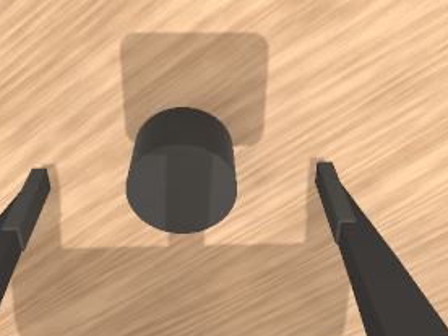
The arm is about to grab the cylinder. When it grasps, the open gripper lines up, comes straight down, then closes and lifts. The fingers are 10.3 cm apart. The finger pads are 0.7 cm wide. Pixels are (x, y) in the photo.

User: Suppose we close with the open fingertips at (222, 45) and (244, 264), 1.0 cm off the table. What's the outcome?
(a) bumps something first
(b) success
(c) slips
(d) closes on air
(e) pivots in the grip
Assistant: c
